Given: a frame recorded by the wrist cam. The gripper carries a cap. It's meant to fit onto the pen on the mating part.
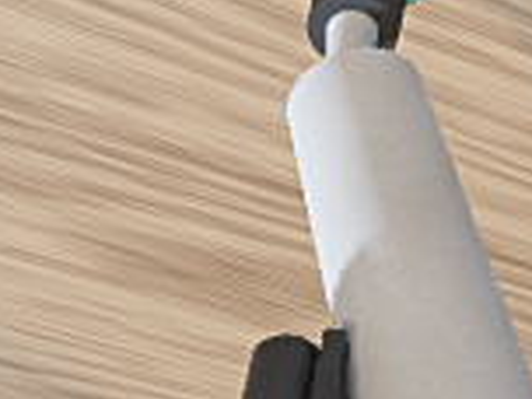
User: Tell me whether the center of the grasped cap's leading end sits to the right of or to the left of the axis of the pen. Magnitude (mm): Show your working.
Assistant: Leading end at (356, 101), pen at (341, 86)
Gap along the axis ≈ 2.3 mm
Pushed straight on, it lands at (359, 88)
Its miss has a component of 17.9 px to the right
Scale that way ≈ 9.01 px/mm
Offset = 17.9 / 9.01 = 2.0 mm
Answer: 2.0 mm right
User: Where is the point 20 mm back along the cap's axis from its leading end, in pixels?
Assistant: (394, 229)
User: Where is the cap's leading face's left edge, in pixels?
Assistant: (287, 102)
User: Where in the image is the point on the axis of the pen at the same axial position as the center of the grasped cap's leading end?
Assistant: (338, 100)
